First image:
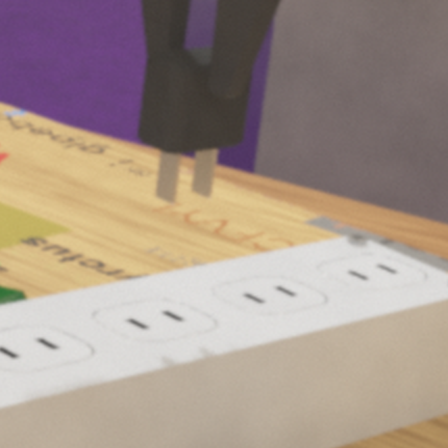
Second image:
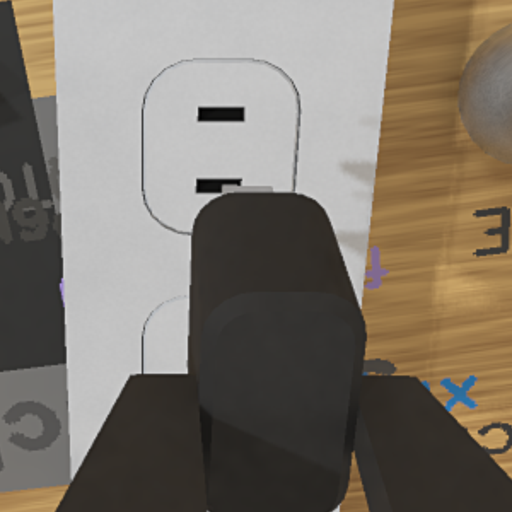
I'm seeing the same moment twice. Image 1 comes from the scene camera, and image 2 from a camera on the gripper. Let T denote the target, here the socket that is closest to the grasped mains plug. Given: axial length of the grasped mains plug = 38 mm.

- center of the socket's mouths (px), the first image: (155, 319)
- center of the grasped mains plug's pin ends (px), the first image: (183, 198)
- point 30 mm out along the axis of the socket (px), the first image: (169, 212)
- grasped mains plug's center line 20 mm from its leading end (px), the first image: (192, 124)
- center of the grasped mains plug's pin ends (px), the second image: (244, 232)
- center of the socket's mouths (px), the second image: (220, 150)
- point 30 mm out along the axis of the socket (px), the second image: (235, 242)
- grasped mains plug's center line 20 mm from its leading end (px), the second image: (260, 318)
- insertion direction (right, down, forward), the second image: [-0.01, -0.43, 0.90]
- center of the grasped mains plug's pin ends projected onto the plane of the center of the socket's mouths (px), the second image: (225, 130)
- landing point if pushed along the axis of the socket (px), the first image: (167, 318)
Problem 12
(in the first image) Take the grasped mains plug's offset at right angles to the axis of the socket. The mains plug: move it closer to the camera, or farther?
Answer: Closer
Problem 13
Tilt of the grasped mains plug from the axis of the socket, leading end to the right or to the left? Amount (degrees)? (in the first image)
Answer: 0°
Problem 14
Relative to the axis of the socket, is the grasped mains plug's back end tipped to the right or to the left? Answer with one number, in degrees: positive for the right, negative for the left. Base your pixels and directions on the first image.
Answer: 0
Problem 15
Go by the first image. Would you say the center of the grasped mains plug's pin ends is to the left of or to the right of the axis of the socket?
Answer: right
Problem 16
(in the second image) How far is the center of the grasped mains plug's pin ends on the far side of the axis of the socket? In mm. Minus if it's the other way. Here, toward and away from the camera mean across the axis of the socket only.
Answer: -3
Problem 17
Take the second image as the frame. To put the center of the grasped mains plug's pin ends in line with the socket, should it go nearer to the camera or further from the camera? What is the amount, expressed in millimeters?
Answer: 3 mm further
